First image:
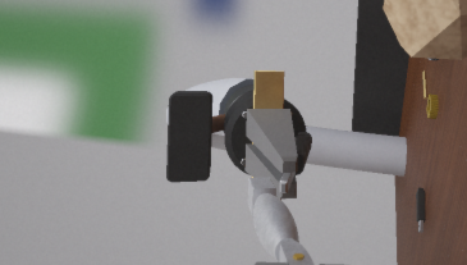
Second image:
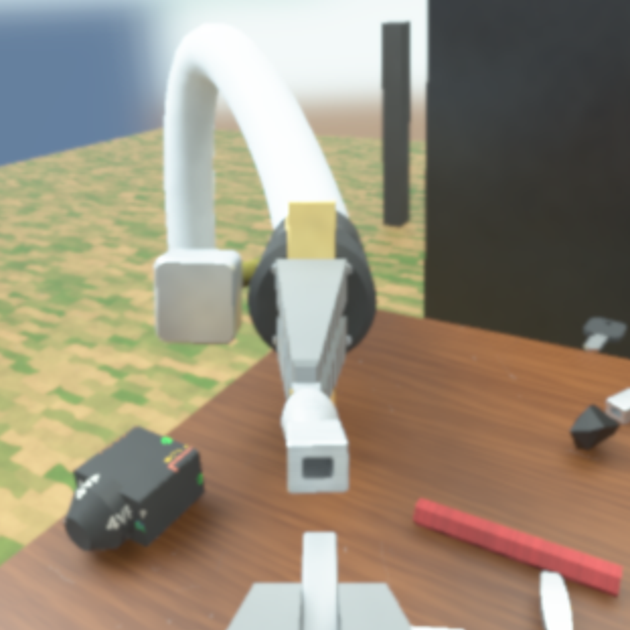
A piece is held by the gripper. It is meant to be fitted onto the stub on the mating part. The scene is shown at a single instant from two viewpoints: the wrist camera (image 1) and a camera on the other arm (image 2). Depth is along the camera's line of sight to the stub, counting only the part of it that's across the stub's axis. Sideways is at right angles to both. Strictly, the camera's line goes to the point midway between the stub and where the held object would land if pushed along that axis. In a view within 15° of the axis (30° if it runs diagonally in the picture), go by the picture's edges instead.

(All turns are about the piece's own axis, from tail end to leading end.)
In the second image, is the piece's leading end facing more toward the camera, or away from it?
toward
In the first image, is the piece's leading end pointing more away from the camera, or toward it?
away
